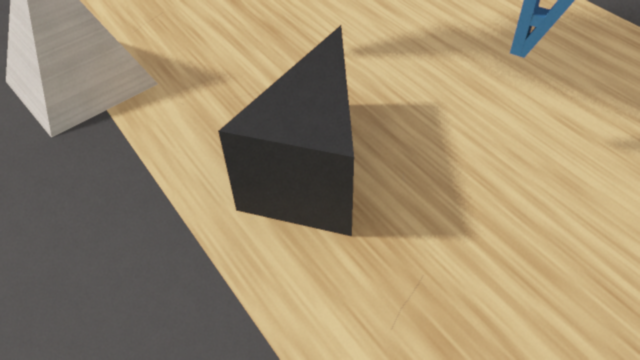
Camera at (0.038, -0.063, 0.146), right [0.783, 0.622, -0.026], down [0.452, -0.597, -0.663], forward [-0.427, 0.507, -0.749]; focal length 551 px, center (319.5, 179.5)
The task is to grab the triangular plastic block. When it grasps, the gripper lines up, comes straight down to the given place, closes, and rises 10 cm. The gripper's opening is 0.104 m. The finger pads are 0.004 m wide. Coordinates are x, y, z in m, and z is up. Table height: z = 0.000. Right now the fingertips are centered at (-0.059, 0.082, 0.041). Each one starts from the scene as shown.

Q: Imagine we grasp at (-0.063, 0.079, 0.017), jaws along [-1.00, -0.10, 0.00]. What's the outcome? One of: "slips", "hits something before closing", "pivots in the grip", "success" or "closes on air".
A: closes on air

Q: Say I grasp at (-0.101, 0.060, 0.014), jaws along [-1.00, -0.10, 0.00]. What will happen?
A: A finger catches its edge, and pushes it aside.

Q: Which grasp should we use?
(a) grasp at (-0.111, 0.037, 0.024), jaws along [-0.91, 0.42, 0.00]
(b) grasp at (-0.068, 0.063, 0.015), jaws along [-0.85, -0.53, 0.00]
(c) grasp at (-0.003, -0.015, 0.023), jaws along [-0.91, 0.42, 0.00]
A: (b)

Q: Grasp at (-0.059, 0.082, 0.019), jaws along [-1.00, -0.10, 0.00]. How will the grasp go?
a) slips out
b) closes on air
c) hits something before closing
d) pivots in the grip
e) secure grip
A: b

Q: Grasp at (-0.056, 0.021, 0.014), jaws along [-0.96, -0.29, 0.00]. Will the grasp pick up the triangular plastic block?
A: Yes.

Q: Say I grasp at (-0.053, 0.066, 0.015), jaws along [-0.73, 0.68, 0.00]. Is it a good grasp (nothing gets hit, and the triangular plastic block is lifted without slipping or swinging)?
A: No

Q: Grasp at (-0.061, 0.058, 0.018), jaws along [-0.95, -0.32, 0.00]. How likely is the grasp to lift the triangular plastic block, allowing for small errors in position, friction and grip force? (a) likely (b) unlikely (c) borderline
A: a
